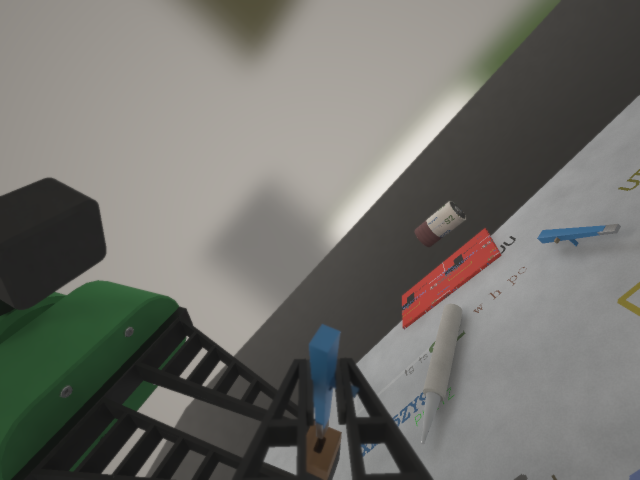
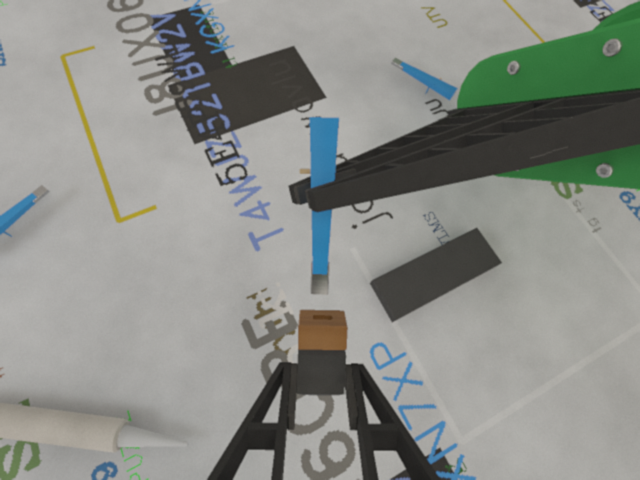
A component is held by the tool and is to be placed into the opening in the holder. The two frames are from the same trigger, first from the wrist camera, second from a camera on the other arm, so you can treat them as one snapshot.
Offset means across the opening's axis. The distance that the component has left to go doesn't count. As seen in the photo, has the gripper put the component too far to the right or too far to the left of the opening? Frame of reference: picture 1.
It has put it too far to the right.

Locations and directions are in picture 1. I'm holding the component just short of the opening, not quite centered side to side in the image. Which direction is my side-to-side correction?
Leftward.

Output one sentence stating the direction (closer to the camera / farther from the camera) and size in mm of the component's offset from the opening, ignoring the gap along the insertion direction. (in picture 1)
The component is 1 mm farther from the camera.

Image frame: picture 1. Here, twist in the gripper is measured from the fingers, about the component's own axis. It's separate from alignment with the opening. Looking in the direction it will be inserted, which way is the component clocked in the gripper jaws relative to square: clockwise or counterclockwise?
Clockwise

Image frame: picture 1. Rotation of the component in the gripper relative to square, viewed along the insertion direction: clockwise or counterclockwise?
Clockwise

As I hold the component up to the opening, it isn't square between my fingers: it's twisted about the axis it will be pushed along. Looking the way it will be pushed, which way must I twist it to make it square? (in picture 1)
Counterclockwise
